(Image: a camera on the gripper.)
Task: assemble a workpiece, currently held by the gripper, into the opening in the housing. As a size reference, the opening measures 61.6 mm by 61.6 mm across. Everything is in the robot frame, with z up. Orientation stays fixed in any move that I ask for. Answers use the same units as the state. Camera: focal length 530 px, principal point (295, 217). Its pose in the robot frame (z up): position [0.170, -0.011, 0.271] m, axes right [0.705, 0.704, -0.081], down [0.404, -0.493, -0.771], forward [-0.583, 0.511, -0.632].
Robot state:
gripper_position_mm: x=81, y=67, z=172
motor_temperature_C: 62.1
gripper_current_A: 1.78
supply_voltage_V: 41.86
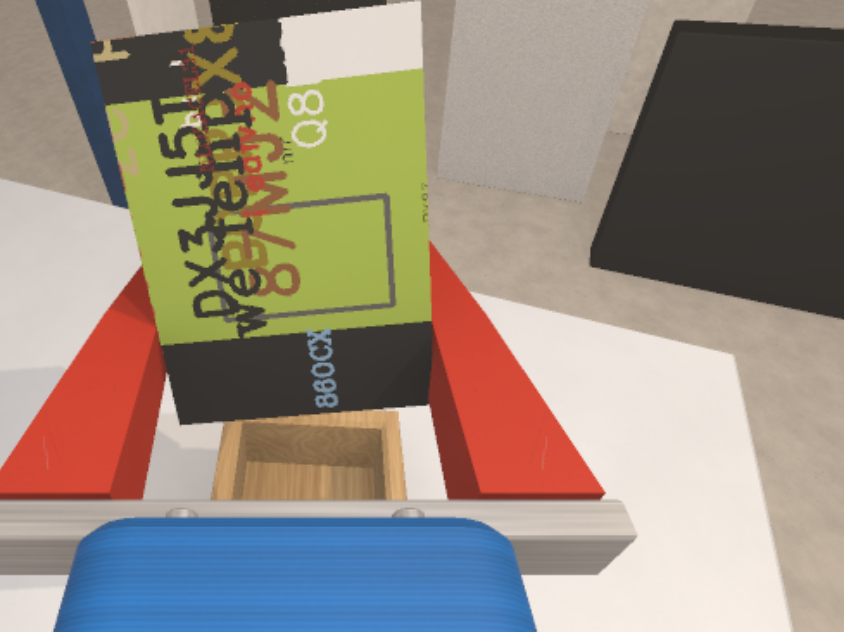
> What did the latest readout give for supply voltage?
41.86 V

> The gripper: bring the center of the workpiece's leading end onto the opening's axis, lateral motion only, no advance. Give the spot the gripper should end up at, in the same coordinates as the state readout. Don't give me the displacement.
x=83, y=68, z=172

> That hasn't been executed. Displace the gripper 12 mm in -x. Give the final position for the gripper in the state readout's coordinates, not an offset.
x=69, y=67, z=172
